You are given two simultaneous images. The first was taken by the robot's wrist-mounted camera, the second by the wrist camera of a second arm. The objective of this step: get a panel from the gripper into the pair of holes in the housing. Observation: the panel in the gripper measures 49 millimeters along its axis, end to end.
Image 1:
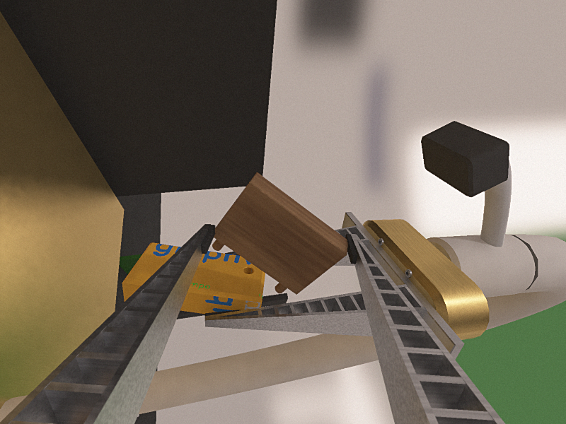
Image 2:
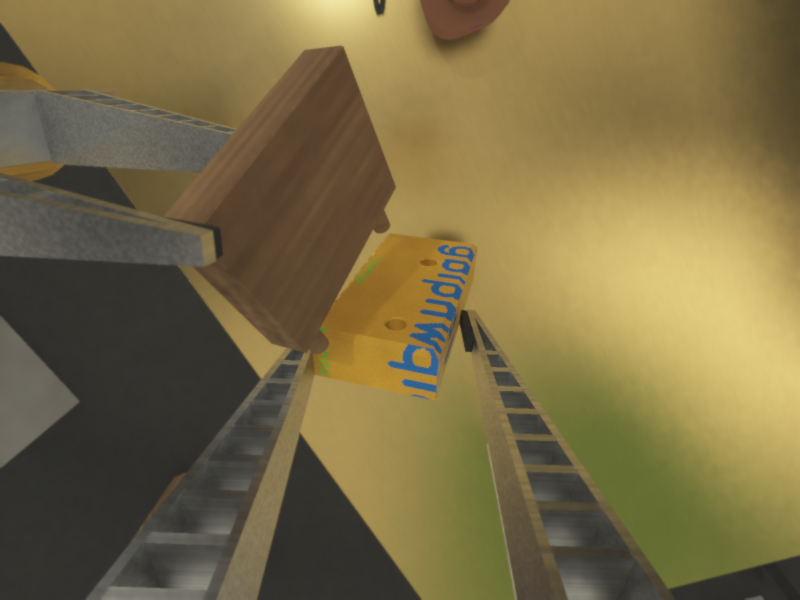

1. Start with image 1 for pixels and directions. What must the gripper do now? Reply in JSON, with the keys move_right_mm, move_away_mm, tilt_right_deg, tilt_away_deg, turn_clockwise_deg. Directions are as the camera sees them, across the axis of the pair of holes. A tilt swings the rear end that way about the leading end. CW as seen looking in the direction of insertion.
{"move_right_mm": -18.7, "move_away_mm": 14.4, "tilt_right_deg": -24, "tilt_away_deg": 15, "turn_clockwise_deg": -9}
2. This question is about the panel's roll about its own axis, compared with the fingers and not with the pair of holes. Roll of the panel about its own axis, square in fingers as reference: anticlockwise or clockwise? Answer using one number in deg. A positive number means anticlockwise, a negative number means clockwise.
-13.6
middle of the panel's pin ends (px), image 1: (247, 269)
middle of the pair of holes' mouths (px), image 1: (214, 265)
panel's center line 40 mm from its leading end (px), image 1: (290, 224)
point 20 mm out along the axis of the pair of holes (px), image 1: (215, 236)
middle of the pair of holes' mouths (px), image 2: (414, 289)
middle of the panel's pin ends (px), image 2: (353, 283)
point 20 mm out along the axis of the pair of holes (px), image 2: (416, 229)
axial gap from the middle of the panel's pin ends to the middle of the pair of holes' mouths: 10.8 mm
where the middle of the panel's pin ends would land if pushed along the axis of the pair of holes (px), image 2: (355, 316)
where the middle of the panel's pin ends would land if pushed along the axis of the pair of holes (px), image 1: (245, 284)
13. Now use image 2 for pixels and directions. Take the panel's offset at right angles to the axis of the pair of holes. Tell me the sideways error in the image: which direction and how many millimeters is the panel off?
Left, 17.7 mm
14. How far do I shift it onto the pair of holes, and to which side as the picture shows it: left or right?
17.7 mm to the right
